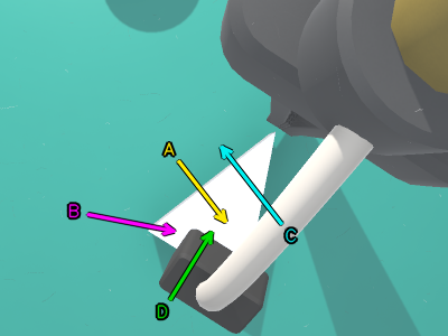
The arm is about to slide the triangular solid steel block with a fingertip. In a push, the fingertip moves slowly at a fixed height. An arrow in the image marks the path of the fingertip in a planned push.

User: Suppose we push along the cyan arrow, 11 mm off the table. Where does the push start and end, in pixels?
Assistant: From (281, 223) to (222, 147)

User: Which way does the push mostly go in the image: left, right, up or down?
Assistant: up

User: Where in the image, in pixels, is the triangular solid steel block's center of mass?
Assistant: (221, 215)

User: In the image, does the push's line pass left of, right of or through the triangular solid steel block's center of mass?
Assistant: Right of it

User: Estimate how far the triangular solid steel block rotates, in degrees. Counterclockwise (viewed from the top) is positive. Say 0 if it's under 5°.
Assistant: 39
